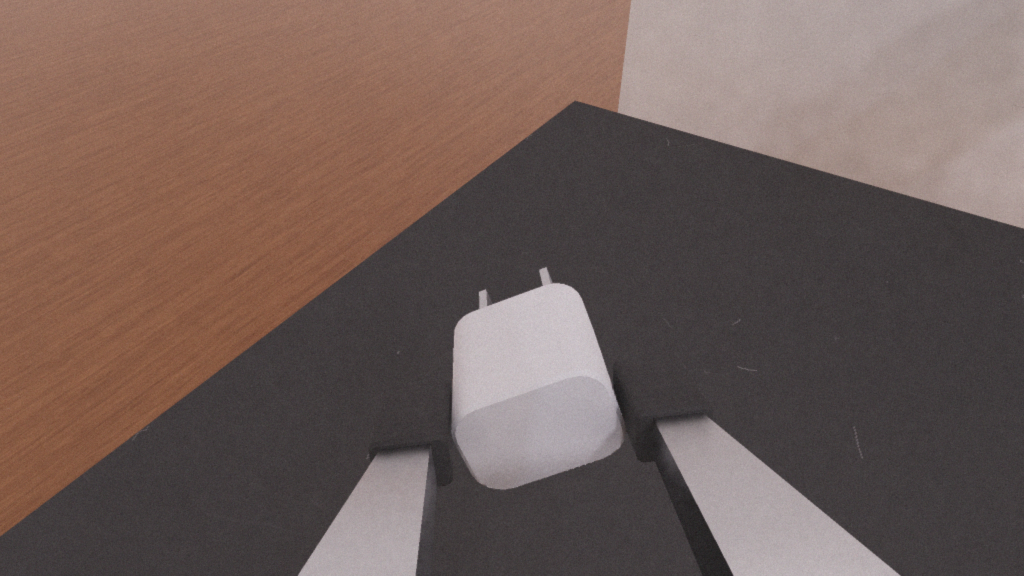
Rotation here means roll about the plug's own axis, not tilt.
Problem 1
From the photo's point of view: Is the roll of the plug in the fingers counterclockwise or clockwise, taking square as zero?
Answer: Counterclockwise
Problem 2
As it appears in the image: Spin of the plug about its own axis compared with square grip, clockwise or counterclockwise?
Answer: Counterclockwise
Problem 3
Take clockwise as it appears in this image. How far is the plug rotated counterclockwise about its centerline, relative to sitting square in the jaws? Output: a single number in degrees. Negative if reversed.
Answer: 16
